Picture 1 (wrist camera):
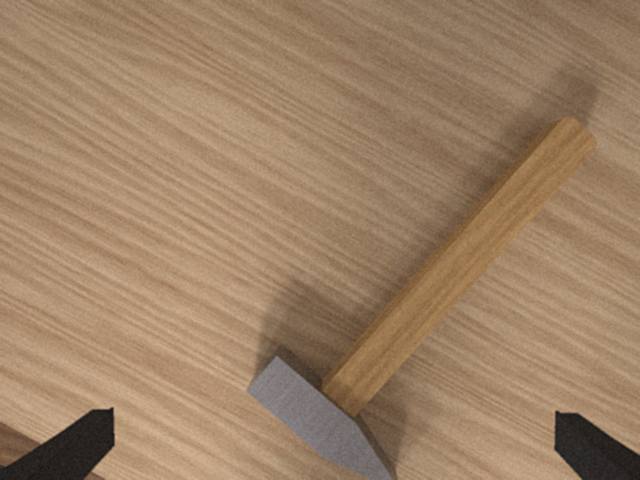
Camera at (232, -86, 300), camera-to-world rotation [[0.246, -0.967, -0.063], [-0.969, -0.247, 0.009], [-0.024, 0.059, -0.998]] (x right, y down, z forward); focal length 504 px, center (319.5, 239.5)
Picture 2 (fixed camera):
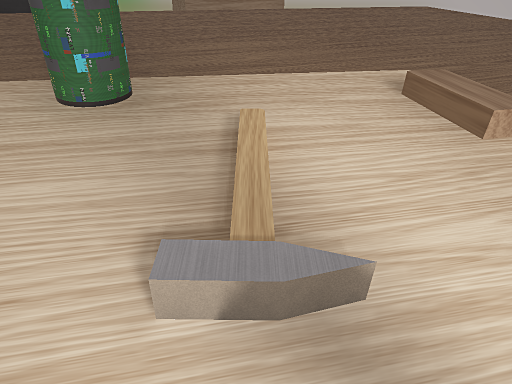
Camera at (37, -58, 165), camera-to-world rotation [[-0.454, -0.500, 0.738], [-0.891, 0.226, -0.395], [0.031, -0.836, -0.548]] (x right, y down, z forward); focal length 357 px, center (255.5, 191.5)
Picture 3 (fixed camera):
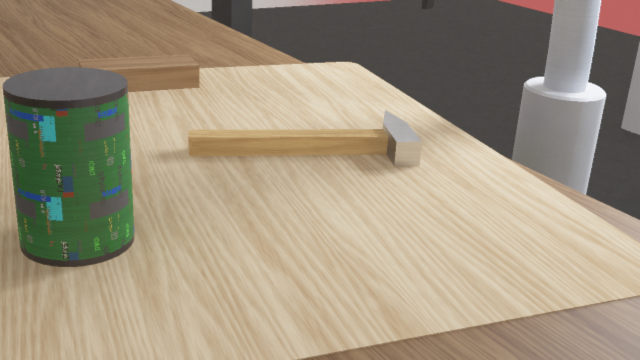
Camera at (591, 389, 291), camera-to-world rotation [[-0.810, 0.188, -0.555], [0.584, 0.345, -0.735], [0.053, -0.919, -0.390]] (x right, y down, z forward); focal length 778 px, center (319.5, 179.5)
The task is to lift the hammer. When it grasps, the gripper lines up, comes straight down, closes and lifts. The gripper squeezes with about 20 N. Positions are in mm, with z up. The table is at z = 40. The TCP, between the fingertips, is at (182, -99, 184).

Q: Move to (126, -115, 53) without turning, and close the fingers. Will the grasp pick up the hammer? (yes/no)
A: yes

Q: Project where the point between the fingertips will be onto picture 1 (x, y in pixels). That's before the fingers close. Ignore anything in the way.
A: (335, 429)

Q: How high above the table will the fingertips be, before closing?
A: 13 mm

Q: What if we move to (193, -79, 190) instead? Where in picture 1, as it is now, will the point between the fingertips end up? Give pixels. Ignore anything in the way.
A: (258, 373)

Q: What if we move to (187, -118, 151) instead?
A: (398, 382)

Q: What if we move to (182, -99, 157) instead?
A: (332, 387)
